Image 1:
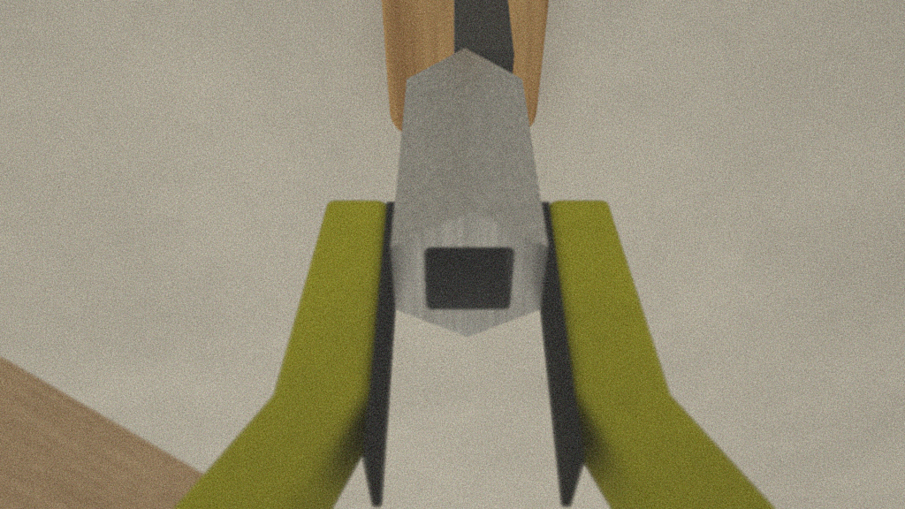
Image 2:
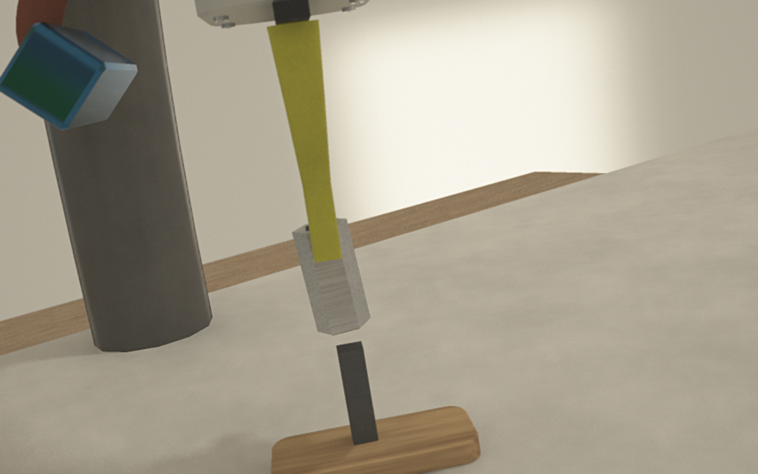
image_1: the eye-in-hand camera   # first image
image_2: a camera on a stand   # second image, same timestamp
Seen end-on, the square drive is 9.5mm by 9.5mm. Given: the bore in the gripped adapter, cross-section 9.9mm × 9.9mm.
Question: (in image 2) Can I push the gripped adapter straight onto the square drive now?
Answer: Not yet. Swing the gripped adapter's rear end 4 degrees to the right, pivoting on its leading end. Move the gripped adapter 0.05 cm to the right and 0.32 cm away from the viewer. Then slide it straight on.
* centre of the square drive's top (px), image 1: (483, 76)
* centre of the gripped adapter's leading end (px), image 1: (464, 107)
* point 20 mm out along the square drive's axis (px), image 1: (487, 153)
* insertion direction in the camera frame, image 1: [0.00, -0.72, 0.69]
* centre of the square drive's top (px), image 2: (349, 347)
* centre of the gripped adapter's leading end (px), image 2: (344, 325)
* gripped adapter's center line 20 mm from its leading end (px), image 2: (331, 272)
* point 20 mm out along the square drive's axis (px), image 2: (340, 294)
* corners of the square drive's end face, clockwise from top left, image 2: (335, 345), (361, 340), (363, 349), (337, 353)
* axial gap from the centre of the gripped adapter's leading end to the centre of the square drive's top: 0.95 cm
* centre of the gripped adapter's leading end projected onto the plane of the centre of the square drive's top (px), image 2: (348, 350)
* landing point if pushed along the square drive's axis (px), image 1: (463, 73)
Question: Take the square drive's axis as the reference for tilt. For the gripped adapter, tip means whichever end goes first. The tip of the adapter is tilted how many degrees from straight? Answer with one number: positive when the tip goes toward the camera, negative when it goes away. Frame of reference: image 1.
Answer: -4°
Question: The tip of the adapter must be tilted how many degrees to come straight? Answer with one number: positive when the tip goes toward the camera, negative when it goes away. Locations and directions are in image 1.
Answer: +4°
